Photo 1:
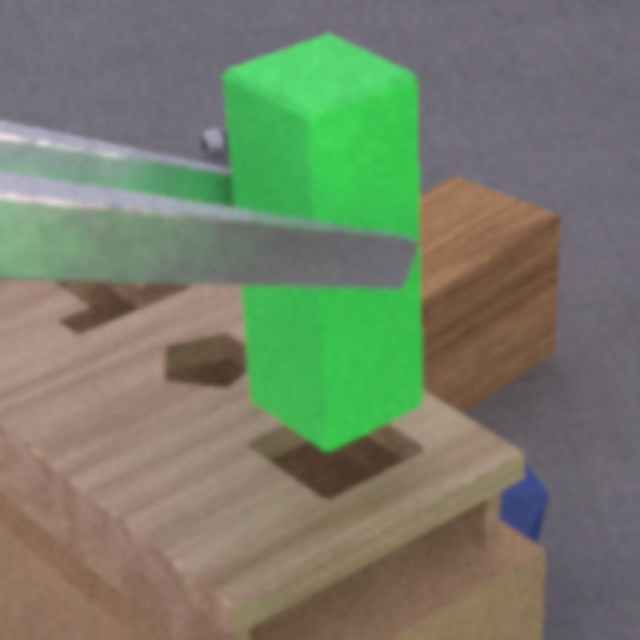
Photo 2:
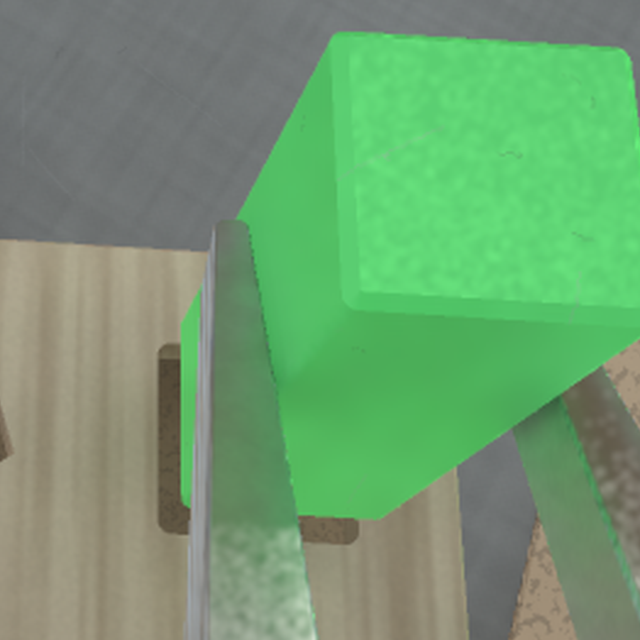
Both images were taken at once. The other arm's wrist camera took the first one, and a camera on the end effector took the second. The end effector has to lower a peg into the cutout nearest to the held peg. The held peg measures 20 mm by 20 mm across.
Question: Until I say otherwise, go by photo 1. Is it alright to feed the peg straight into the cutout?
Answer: Yes. It's lined up and straight, so push it straight in.
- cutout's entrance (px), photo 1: (336, 446)
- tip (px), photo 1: (336, 405)
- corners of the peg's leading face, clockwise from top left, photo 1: (256, 403), (344, 362), (417, 407), (328, 452)
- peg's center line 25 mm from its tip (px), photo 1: (329, 268)
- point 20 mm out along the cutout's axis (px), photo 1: (331, 341)
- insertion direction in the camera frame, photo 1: [0.01, 0.79, 0.62]
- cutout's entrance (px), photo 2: (256, 441)
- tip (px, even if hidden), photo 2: (278, 418)
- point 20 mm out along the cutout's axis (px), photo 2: (306, 384)
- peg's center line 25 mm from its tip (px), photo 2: (351, 335)
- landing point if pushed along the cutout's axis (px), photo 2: (259, 439)
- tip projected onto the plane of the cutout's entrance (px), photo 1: (338, 447)
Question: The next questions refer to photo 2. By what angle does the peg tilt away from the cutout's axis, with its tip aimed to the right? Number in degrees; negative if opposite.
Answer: 0
